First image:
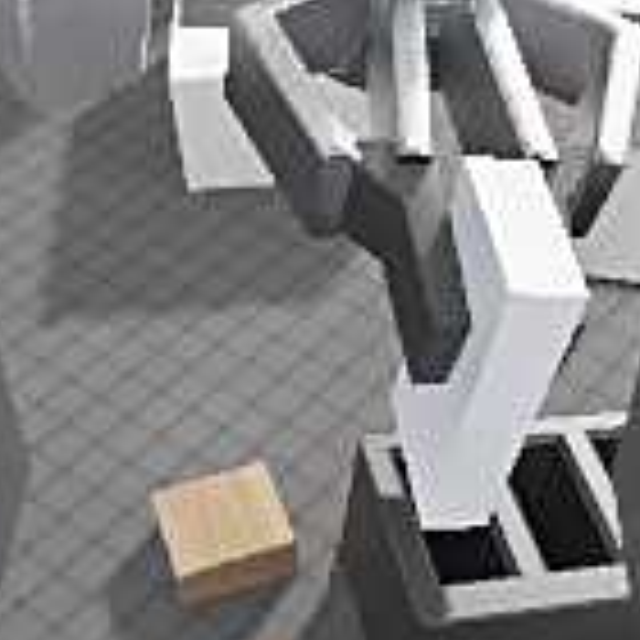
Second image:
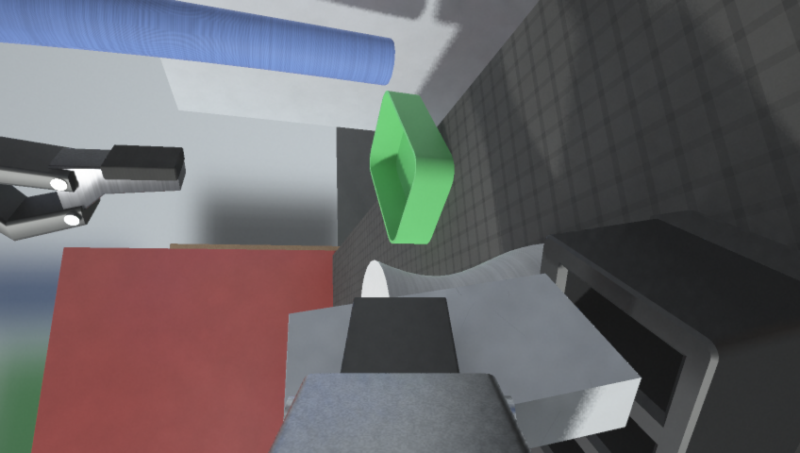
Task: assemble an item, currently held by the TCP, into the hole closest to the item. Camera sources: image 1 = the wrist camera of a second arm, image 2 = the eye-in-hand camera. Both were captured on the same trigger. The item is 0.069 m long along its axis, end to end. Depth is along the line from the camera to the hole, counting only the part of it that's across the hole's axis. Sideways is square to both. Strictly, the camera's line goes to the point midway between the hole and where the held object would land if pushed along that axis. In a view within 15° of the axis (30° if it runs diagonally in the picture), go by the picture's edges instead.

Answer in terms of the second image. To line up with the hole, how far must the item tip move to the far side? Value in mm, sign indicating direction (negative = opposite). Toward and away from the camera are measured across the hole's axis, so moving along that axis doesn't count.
+6.8
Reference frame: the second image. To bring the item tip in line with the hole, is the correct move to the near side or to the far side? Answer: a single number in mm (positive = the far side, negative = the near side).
+6.8
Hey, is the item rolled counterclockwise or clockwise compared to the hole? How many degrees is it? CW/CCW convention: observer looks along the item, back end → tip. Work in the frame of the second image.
Clockwise, 4°
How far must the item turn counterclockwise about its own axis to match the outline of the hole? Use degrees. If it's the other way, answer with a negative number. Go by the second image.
+4
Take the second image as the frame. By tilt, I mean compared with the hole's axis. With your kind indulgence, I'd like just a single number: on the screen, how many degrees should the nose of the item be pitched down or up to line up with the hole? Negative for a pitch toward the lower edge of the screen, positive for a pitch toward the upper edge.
+2°
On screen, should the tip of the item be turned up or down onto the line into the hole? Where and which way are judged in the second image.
up
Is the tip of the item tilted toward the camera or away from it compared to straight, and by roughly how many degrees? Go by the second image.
Toward the camera, 5°
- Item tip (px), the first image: (436, 461)
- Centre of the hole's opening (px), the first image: (451, 509)
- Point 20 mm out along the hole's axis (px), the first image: (468, 450)
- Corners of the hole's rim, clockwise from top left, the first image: (395, 452), (460, 446), (512, 571), (442, 580)
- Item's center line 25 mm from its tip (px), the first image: (463, 387)
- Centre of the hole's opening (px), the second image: (604, 333)
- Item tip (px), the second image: (580, 340)
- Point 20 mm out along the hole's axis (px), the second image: (538, 348)
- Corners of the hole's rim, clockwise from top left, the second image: (562, 271), (676, 357), (658, 414), (555, 317)
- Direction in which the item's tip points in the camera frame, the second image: [0.98, -0.13, 0.16]
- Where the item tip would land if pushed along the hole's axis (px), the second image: (621, 330)
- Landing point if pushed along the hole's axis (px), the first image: (427, 496)
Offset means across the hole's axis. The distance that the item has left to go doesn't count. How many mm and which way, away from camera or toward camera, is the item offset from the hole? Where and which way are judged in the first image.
2.2 mm away from the camera.
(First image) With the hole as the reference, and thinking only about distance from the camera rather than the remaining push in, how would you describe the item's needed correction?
Closer to the camera
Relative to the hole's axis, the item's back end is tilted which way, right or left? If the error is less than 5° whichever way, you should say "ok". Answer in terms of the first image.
ok
